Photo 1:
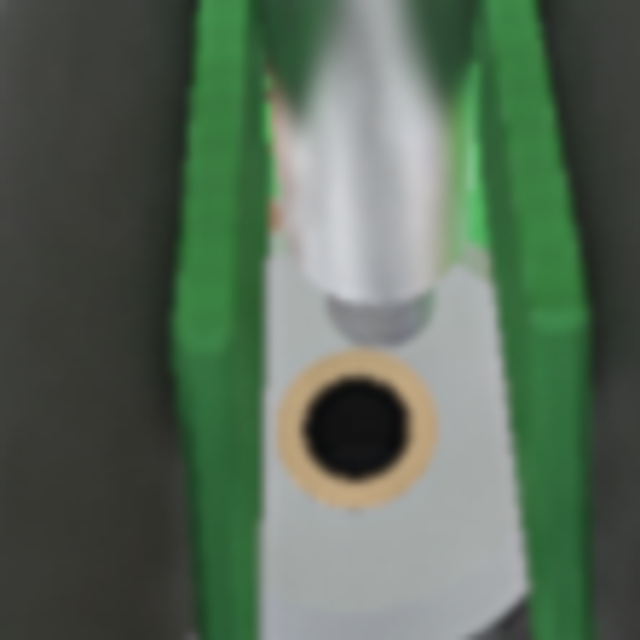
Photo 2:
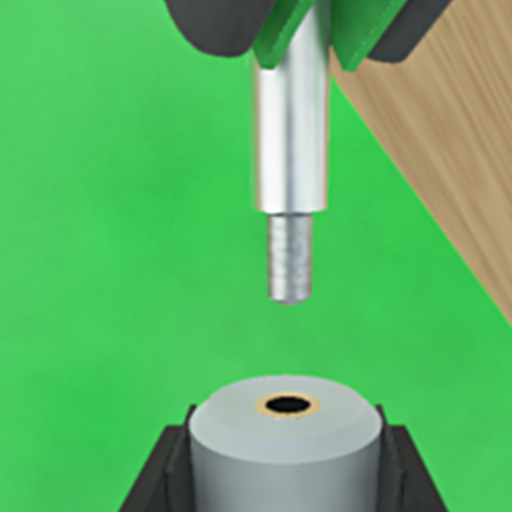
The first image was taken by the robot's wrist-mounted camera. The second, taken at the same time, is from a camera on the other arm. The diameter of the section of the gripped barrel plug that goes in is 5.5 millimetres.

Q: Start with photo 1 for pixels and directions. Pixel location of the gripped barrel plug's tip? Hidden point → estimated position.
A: (381, 302)

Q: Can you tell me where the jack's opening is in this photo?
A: (357, 428)

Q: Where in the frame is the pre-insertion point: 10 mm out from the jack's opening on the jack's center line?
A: (352, 360)

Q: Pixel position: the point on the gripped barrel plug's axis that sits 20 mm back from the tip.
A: (373, 134)

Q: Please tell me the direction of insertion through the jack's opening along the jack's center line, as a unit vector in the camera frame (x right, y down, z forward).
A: [-0.03, 0.56, 0.83]

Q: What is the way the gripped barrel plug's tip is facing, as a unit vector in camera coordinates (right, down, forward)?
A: [-0.03, 0.56, 0.83]

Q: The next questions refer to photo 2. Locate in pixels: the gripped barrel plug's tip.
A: (289, 300)

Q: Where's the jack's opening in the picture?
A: (287, 404)

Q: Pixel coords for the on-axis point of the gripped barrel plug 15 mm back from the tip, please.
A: (288, 169)

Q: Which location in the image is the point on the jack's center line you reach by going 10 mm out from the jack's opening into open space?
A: (287, 328)

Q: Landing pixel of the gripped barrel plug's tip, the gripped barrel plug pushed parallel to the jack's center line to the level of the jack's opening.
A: (289, 397)

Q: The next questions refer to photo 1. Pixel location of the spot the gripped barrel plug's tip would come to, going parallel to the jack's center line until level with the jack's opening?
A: (385, 392)

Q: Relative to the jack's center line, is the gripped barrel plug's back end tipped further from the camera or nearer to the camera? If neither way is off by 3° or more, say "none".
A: none

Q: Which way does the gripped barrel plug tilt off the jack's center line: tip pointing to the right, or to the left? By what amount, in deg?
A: 0°

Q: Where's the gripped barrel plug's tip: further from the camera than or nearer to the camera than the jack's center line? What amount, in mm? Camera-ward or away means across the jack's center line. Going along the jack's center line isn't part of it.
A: 2 mm further

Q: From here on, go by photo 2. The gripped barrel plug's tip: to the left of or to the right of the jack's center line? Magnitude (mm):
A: 0 mm

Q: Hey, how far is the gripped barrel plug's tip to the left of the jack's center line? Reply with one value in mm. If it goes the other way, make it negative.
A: 0
